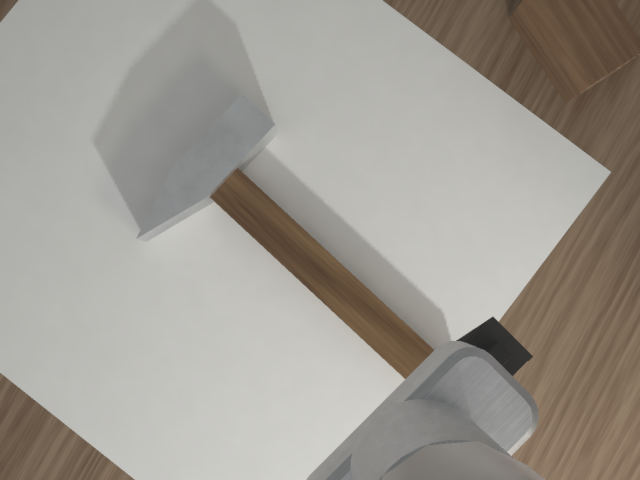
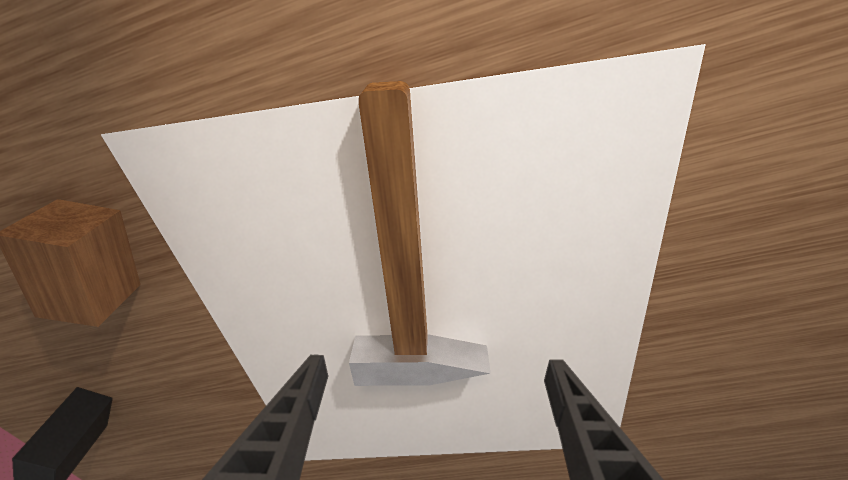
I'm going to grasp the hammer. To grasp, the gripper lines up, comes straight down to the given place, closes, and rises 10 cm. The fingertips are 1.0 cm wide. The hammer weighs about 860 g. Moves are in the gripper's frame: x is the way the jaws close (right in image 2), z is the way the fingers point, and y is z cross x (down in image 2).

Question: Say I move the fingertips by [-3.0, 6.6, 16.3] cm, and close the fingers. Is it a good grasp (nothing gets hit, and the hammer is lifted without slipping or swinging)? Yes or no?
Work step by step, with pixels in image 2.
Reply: Open fingertips: [351, 248] and [443, 249]
Their height above the table: 0.9 cm
Way in: clear.
The fingers overlap it by 1.5 cm from their tips.
Width at the pads: 2.9 cm
Once gripped, the pads press on it about 5° from head-on.
Weight: about 860 g
Center of mass: [407, 349], 10.5 cm horizontally from the middle of where it's gripped
That's more twist than the pads can resist.
Answer: No
